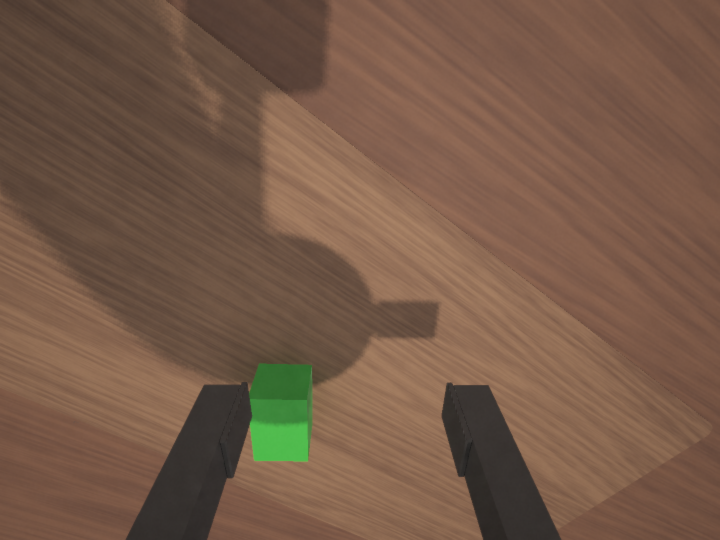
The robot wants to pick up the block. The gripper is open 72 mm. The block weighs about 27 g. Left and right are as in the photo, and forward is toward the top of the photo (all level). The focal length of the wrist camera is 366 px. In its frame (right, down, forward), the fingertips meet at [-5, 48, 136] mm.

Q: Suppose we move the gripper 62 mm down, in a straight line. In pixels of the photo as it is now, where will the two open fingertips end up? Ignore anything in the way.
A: [279, 310] and [417, 311]

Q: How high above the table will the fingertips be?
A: -10 mm

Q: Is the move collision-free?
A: No.

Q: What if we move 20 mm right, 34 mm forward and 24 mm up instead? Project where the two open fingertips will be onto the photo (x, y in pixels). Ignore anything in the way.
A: [286, 370] and [548, 371]

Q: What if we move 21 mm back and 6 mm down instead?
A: [260, 425] and [434, 425]
